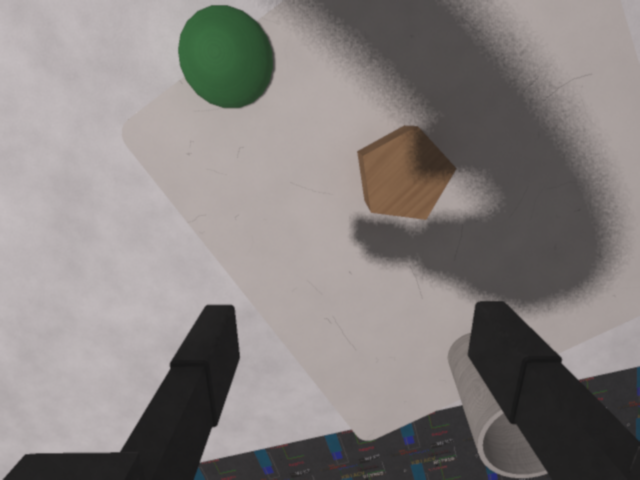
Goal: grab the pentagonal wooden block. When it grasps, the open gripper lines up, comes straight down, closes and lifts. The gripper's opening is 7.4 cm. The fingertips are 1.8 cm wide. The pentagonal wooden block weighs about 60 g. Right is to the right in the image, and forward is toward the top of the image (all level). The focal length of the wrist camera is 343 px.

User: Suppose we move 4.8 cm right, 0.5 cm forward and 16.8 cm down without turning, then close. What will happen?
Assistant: It's held firmly, and lifts cleanly.

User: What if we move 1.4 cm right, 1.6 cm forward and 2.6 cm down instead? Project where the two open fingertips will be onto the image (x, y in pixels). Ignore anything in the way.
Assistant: (288, 255) and (485, 252)

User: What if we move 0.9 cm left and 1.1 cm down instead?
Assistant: (219, 313) and (430, 311)
